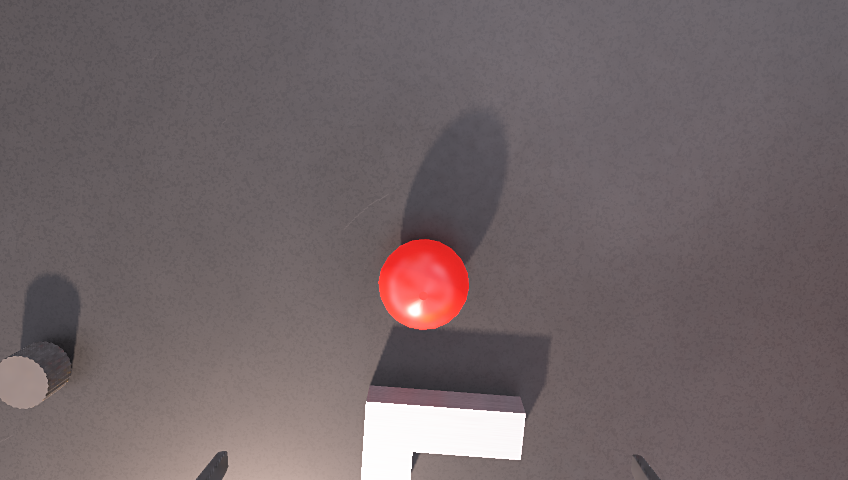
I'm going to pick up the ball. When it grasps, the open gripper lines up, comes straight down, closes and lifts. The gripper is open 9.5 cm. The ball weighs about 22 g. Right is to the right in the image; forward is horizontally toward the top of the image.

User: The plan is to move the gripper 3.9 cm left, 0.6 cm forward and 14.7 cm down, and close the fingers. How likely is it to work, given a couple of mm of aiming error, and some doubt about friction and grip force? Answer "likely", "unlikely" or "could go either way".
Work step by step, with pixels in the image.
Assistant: Open fingertips: (240, 283) and (449, 284)
Their height above the table: 2.6 cm
Way in: a finger hits the ball at (450, 294).
Answer: unlikely

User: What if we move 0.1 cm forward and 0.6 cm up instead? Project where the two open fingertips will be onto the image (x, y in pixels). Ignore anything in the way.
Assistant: (219, 471) and (640, 474)

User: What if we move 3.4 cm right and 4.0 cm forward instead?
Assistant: (370, 295) and (795, 298)

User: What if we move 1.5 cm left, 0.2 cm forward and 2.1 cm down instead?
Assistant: (194, 411) and (551, 414)

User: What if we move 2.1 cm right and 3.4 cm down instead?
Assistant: (337, 400) and (671, 403)

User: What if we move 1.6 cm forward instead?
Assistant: (224, 397) and (635, 400)

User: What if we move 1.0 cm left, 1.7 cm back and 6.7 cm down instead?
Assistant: (261, 406) and (540, 408)

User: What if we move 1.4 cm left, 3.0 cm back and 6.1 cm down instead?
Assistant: (246, 450) and (530, 453)
